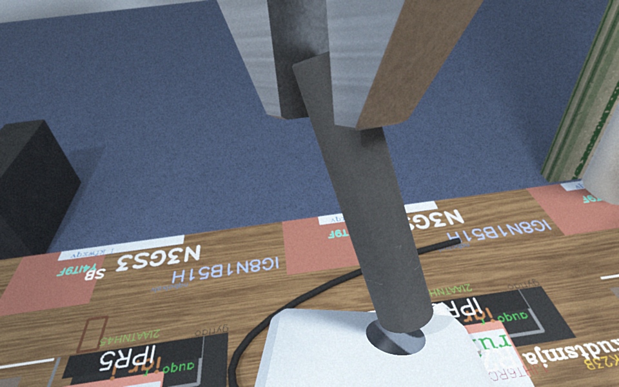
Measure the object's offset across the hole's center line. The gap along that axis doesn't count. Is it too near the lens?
No

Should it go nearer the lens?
Yes

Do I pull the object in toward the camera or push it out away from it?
Pull it in toward the camera, 2.8 mm.

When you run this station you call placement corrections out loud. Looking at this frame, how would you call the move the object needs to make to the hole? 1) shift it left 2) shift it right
1

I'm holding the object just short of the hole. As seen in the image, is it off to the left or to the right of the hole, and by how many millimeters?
To the right, 1.5 mm

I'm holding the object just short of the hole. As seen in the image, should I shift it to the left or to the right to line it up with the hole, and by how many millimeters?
To the left, 1.5 mm

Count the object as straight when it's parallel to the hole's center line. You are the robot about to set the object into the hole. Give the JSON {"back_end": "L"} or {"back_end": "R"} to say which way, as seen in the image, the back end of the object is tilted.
{"back_end": "L"}

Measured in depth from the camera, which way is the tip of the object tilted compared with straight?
Away from the camera

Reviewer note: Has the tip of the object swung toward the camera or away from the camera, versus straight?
The tip has swung 7.1° away from the camera.
